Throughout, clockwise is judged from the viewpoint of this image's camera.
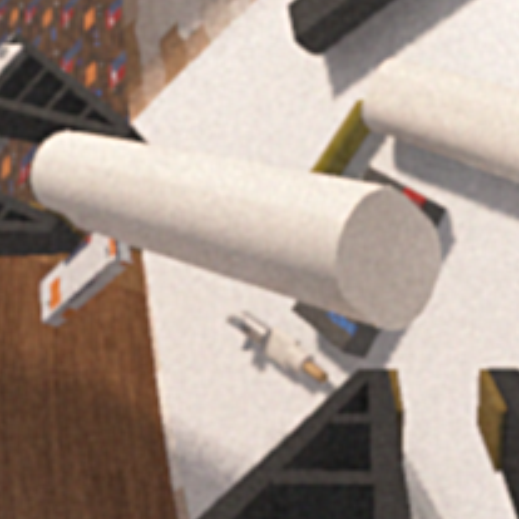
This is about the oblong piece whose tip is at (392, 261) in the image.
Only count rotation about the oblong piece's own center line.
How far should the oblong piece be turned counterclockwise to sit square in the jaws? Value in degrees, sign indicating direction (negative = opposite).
-11
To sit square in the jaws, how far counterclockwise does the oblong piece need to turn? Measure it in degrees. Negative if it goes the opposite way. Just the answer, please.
-11
